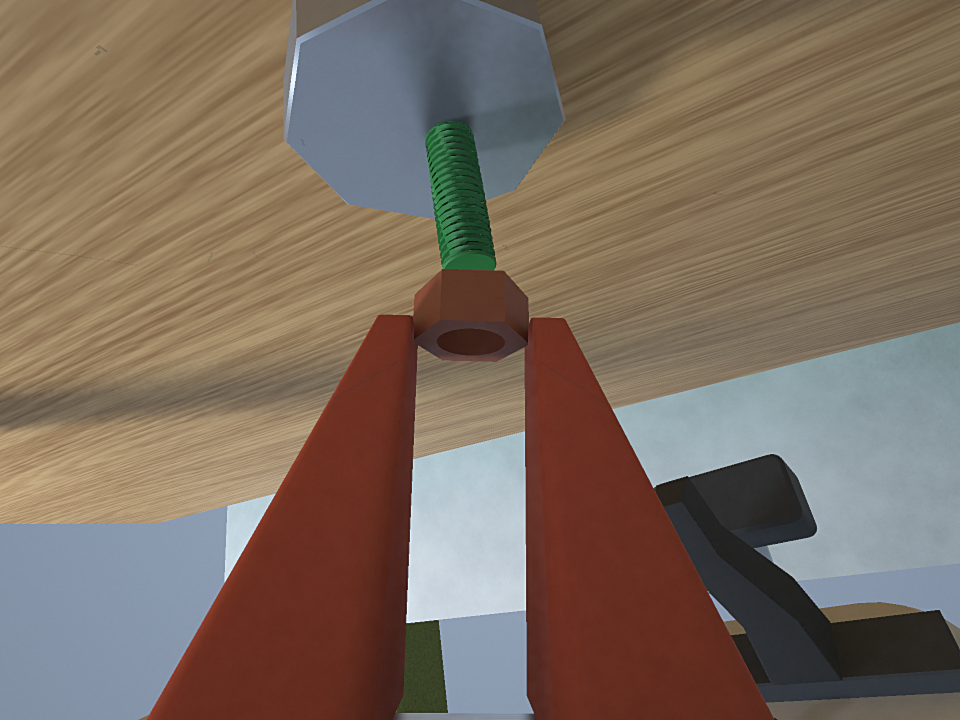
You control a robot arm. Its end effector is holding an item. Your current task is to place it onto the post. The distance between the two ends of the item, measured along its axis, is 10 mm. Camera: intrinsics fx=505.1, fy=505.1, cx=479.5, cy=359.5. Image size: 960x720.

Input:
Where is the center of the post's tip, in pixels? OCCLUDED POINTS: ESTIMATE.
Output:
x=469, y=268
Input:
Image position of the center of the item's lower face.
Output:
x=471, y=294
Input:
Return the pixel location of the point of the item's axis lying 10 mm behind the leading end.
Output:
x=470, y=341
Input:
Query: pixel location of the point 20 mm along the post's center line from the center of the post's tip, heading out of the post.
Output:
x=483, y=355
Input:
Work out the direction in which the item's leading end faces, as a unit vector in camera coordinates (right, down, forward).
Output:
[0.01, -0.93, 0.36]
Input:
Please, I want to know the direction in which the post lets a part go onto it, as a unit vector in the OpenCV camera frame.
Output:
[-0.14, -0.92, 0.36]
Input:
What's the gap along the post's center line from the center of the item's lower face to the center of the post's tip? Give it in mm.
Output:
9 mm
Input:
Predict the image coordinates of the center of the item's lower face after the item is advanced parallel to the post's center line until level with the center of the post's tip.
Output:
x=465, y=255
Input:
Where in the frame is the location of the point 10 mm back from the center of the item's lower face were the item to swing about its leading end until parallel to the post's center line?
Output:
x=478, y=341
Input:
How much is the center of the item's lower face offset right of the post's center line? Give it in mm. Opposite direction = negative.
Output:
0
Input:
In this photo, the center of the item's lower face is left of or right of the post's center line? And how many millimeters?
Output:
0 mm
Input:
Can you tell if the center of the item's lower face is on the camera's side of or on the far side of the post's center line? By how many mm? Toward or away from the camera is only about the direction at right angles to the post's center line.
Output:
camera's side, 5 mm
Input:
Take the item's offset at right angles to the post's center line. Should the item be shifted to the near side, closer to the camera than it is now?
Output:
No
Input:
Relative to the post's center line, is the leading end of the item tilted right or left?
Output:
right
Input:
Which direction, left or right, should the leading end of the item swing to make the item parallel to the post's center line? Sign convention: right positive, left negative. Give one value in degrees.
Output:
-9
